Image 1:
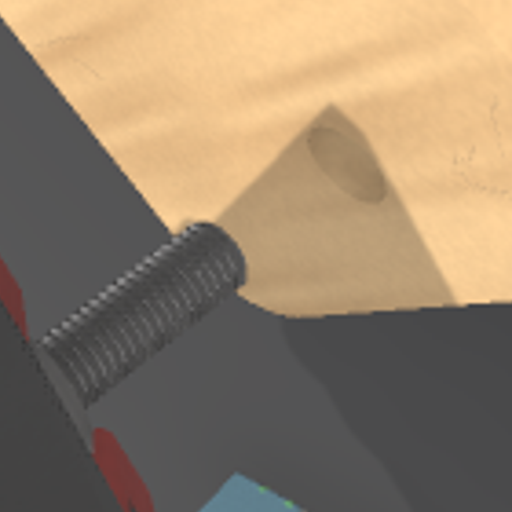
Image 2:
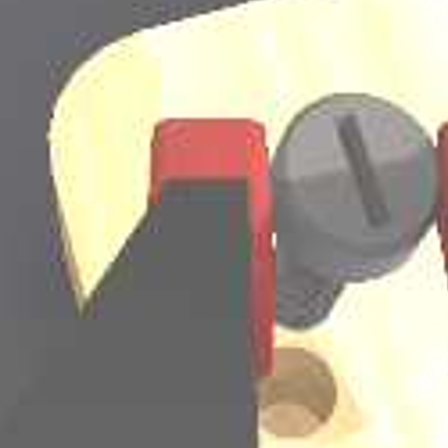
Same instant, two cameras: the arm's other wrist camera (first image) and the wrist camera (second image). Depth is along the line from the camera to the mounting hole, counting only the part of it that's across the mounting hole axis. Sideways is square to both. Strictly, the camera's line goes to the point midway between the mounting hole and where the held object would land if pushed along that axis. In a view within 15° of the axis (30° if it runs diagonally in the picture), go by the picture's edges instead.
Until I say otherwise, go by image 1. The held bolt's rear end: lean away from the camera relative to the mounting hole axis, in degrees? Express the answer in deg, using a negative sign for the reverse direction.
-7
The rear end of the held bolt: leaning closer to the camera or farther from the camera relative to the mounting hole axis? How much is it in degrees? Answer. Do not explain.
7 degrees closer
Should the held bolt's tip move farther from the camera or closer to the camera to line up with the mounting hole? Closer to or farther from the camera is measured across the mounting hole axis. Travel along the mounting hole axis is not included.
closer
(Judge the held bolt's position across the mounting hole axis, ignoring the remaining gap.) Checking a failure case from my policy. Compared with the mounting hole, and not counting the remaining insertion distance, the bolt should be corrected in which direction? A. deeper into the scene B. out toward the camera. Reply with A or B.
B
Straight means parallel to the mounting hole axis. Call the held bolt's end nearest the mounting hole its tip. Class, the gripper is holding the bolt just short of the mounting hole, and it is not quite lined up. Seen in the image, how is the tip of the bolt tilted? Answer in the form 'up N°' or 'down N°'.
down 6°
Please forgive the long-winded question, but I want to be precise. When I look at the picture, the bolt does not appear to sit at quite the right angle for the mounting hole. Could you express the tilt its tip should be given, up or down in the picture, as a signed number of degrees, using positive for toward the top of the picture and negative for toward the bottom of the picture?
+6°
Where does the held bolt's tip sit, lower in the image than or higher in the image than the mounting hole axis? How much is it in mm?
1.9 mm higher
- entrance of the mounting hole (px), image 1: [346, 165]
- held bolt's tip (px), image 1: [220, 252]
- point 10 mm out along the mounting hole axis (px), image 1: [261, 249]
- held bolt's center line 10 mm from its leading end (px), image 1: [126, 324]
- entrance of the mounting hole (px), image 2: [290, 392]
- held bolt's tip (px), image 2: [295, 293]
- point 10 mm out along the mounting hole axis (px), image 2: [294, 344]
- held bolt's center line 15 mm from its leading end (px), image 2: [334, 220]
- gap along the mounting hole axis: 11.4 mm
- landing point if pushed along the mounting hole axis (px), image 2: [290, 349]
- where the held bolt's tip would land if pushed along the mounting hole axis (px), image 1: [316, 159]
